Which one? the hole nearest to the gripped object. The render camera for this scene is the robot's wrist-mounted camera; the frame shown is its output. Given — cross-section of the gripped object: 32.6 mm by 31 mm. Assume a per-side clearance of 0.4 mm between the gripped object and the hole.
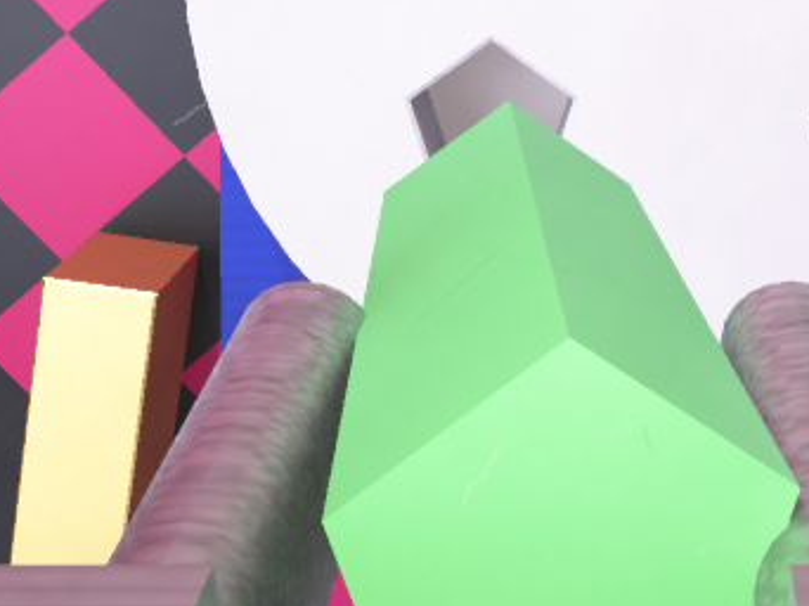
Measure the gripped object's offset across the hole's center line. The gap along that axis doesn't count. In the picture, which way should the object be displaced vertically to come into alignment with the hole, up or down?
Up

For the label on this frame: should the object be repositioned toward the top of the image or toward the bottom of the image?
Top

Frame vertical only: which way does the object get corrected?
Toward the top

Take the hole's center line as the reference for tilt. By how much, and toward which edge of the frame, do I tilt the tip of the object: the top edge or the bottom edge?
6° toward the bottom edge

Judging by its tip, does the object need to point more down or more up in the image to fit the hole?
down

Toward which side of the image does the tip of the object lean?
Left

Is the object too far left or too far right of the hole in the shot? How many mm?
Right, 7 mm

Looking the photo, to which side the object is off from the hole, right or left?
Right
